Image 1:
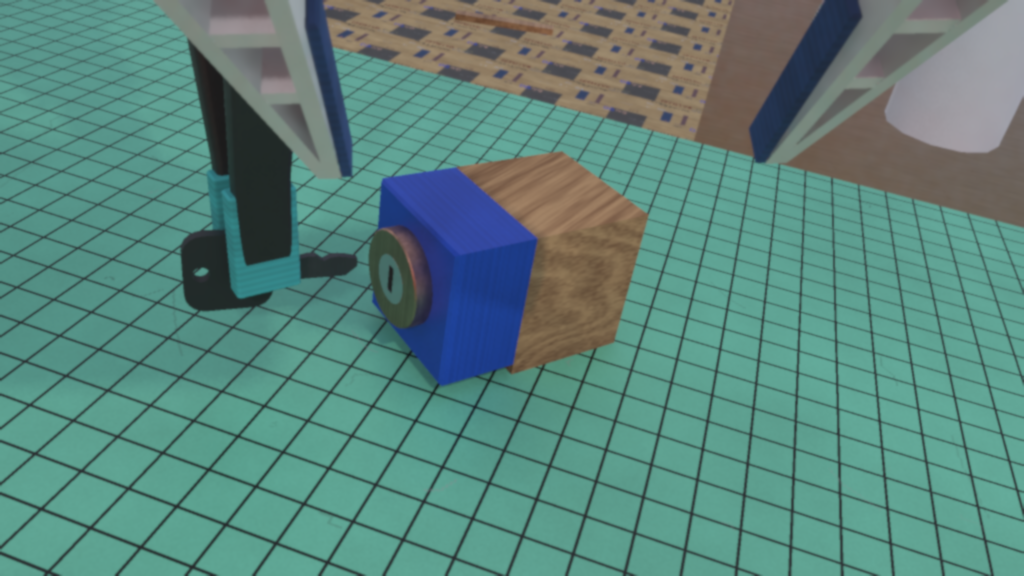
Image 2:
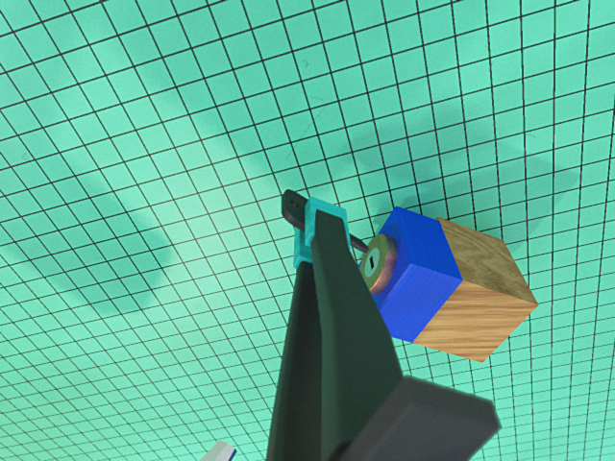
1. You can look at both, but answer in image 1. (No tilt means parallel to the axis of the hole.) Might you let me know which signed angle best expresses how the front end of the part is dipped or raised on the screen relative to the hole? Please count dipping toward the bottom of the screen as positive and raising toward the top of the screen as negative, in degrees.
+7°
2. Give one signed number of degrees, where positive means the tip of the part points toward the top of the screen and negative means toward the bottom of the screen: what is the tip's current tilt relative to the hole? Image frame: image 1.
-7
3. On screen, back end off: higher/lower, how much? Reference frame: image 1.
Higher, 7°
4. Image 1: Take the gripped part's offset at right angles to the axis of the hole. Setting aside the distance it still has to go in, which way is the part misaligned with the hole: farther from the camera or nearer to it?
Farther
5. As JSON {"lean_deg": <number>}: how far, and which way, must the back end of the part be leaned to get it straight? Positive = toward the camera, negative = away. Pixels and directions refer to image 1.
{"lean_deg": 10}
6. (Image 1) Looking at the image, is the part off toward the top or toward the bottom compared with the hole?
It's off toward the top of the image.
